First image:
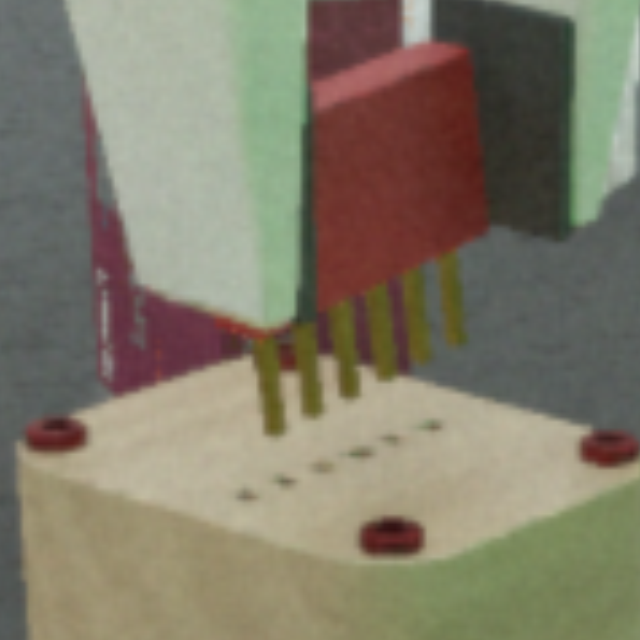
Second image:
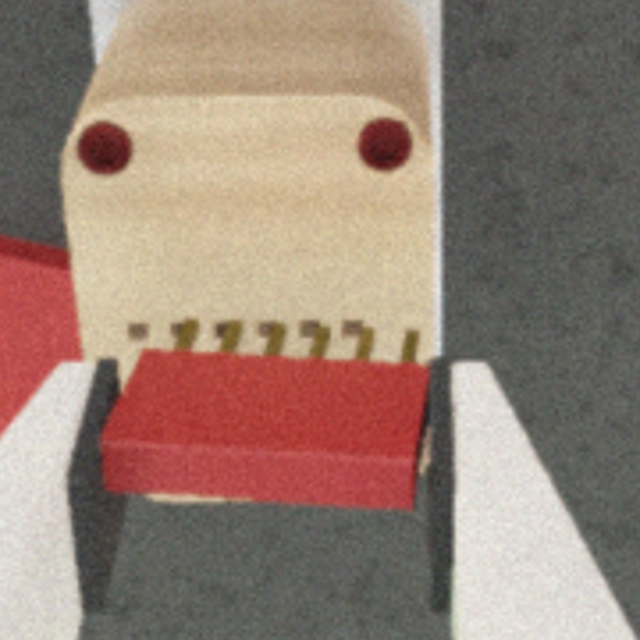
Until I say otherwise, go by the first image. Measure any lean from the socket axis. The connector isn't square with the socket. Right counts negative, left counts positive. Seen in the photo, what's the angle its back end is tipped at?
5°
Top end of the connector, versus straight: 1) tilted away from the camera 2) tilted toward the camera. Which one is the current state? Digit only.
2
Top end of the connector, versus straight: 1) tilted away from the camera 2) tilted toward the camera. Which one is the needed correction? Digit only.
1
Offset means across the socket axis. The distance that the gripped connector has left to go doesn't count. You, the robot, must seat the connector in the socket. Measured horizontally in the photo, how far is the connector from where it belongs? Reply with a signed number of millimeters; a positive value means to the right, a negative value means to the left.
+2.8 mm
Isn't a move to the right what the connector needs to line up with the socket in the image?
No
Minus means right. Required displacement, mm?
2.8 mm
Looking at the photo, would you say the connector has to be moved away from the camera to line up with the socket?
No
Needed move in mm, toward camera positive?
7.1 mm
